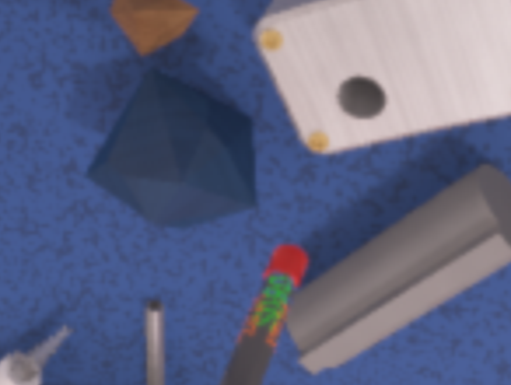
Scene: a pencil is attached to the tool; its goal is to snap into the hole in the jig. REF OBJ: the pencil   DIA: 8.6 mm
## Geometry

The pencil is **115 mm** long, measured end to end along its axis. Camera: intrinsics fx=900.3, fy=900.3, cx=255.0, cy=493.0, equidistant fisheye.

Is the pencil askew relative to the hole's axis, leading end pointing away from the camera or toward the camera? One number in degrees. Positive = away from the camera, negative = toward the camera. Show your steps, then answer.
If it were straight, the pencil would be seen about 39° from end-on
It's seen about 40° from end-on
Its rear end leans 40 - 39 = 1° away from the camera, so its leading end points toward the camera
Answer: -1
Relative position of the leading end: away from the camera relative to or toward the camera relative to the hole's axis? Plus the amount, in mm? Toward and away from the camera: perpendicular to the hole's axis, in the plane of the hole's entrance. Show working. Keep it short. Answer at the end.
Leading end at [291, 255], hole at [361, 98]
Gap along the axis ≈ 28.1 mm
Pushed straight in, it lands at [312, 195]
Its miss has a component of 107.8 px away from the camera
Scale that way ≈ 3.21 px/mm
Offset = 107.8 / 3.21 = 33.6 mm
Answer: Away, 33.6 mm
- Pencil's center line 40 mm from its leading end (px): [247, 365]
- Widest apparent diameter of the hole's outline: 50 px
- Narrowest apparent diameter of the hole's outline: 43 px
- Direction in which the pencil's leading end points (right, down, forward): [0.26, -0.78, 0.57]
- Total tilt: 2°
